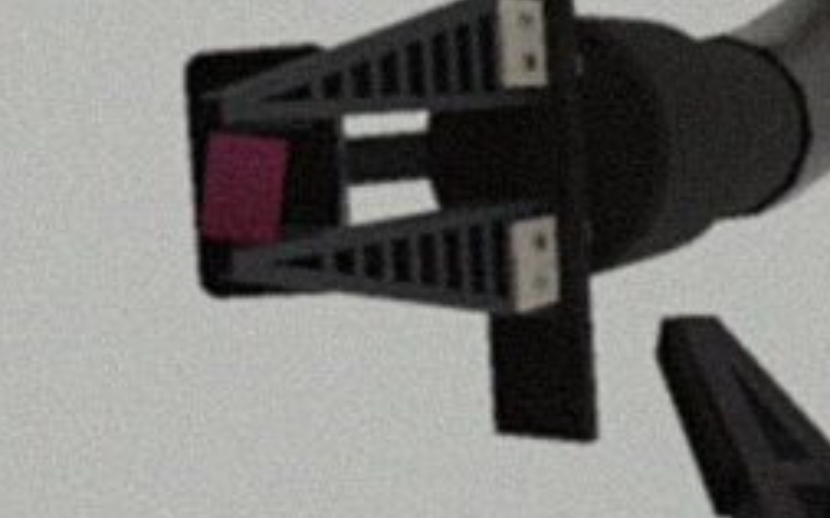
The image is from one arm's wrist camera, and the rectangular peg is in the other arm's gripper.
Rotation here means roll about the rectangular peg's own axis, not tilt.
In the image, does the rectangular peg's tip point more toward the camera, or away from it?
Toward

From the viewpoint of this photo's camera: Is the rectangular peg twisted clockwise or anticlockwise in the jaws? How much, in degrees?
11° clockwise

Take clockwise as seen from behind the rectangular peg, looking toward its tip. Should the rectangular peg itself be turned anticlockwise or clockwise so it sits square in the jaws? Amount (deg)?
11° clockwise

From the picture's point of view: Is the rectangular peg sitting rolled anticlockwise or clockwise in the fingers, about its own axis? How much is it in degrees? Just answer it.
11° clockwise

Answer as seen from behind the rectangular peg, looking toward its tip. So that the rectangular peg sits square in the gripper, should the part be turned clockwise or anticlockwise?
Clockwise
